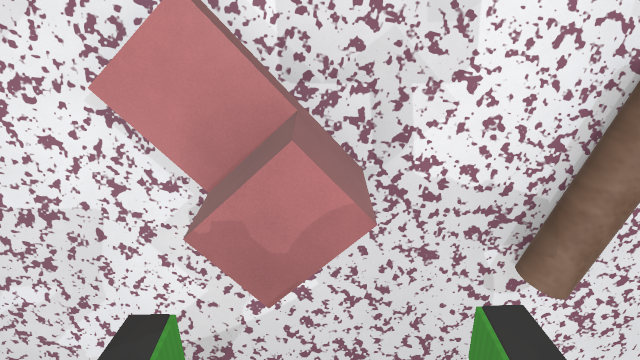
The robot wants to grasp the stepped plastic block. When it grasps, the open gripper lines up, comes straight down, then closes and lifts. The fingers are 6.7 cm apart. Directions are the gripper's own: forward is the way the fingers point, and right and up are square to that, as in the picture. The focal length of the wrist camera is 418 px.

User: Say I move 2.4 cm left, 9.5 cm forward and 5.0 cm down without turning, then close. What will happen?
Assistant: A finger catches its edge, and pushes it aside.

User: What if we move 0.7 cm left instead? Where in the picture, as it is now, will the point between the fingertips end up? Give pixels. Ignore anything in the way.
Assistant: [297, 336]

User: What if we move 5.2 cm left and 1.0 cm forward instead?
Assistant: [119, 311]

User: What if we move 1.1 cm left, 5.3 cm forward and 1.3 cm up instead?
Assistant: [288, 188]

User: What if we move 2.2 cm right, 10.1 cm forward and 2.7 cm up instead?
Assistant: [371, 109]
